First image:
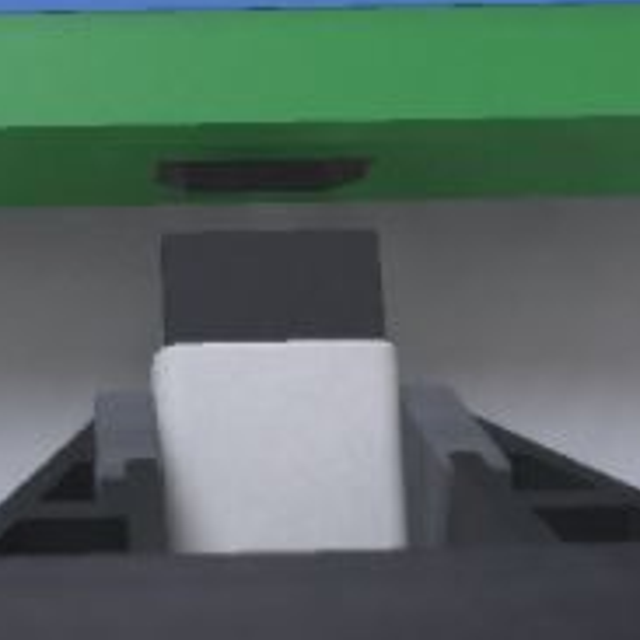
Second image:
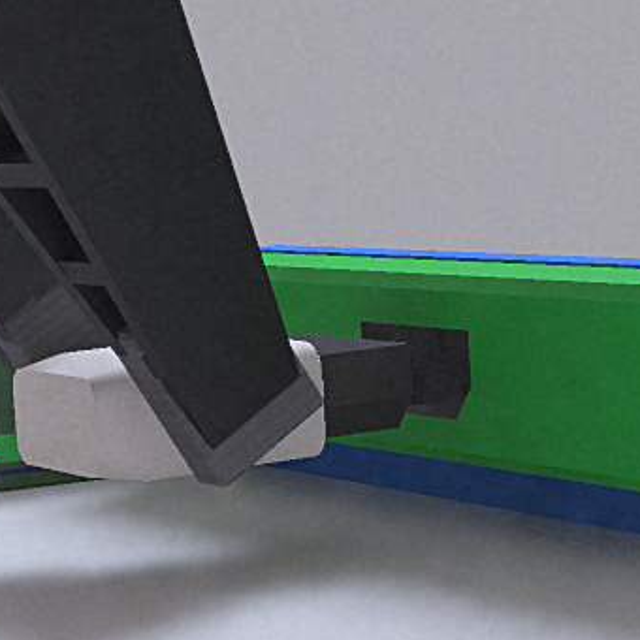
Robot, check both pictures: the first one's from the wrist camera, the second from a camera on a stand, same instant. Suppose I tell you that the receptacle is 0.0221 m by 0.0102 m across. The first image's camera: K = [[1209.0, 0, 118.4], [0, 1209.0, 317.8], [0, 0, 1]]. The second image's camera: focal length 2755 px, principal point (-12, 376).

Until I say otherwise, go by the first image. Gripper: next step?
It's lined up and straight, so push it straight in.
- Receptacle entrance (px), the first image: (261, 176)
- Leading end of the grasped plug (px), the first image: (264, 243)
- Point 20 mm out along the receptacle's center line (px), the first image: (271, 364)
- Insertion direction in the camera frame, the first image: [-0.02, -0.97, 0.23]
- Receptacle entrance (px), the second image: (415, 370)
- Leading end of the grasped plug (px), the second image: (361, 380)
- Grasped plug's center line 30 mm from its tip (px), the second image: (124, 412)
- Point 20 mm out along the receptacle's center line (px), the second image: (262, 390)
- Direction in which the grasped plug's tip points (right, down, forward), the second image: [0.91, -0.12, 0.40]
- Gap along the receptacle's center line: 7 mm
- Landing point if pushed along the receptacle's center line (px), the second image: (415, 373)
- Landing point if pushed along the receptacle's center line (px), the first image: (261, 177)
